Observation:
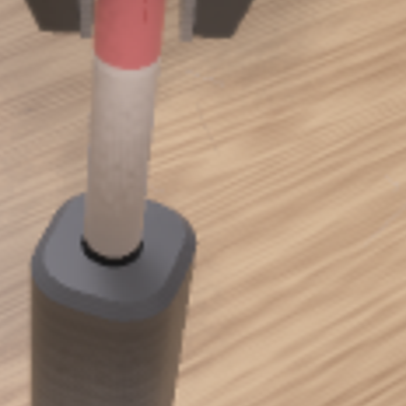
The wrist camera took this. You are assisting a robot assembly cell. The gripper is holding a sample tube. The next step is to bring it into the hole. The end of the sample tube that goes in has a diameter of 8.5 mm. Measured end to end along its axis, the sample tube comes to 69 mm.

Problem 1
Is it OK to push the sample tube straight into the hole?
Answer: Yes. It's lined up and straight, so push it straight in.
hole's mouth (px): (112, 244)
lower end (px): (112, 237)
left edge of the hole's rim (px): (81, 241)
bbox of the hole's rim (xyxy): [81, 221, 143, 267]
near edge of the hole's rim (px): (110, 267)
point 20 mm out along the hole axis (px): (119, 145)
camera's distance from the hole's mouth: 18.8 cm
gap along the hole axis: 1 mm
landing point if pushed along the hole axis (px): (112, 244)
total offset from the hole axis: 0 mm
